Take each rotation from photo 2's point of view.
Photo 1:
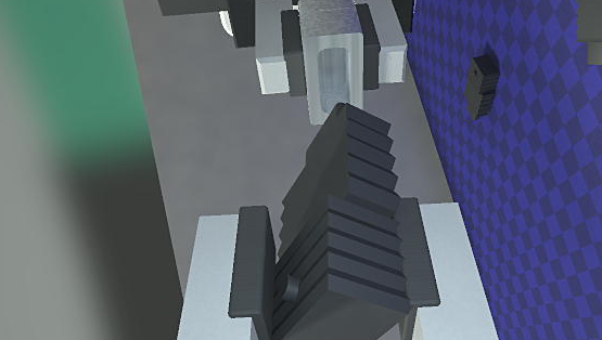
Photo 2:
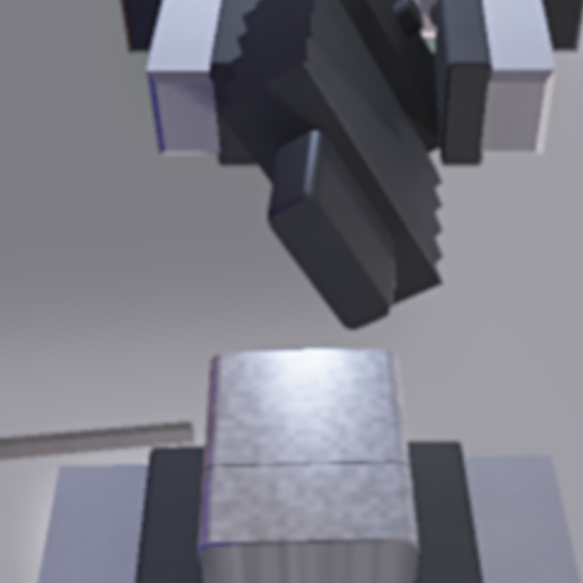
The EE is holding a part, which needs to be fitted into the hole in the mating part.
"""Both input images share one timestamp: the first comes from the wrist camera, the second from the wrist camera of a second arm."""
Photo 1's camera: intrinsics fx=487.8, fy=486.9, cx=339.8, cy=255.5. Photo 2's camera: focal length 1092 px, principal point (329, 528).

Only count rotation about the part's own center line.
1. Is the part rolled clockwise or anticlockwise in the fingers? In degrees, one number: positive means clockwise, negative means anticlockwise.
-31

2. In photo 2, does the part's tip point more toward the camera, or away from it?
Toward
